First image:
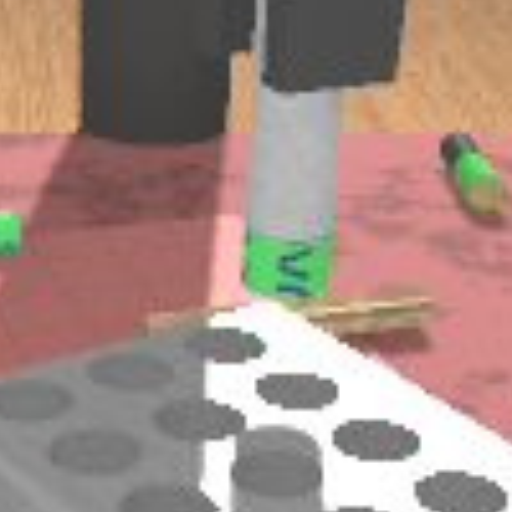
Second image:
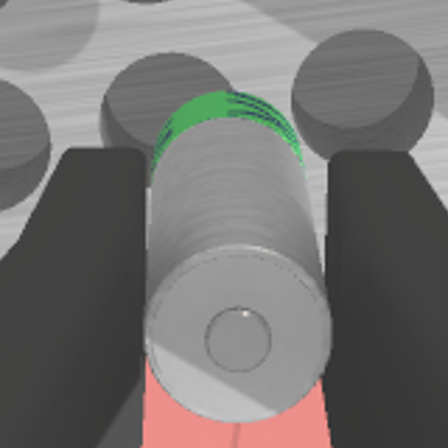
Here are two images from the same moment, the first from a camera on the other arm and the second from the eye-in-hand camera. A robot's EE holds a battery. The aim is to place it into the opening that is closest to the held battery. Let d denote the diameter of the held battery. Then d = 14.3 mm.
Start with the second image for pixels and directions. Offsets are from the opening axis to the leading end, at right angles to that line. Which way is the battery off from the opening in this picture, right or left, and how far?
Right, 6 mm
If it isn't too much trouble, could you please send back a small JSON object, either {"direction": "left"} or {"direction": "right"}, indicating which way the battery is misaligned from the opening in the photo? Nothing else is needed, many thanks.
{"direction": "right"}
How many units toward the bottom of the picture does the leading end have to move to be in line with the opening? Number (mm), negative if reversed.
0
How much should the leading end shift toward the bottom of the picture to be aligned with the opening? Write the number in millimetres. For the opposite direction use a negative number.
0
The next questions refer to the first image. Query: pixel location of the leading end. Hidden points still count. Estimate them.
(284, 283)
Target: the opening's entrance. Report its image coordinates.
(297, 390)
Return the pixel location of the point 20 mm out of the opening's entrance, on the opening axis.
(305, 279)
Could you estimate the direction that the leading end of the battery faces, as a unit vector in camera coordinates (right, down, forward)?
[-0.03, 0.87, 0.50]
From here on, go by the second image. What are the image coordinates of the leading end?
(227, 162)
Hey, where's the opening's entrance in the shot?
(170, 122)
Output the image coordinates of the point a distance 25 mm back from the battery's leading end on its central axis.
(232, 239)
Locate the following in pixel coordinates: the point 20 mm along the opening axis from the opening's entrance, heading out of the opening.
(168, 174)
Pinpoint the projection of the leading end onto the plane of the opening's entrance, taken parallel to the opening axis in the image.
(224, 119)
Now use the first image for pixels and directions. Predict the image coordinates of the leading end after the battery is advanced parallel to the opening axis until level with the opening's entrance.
(278, 376)
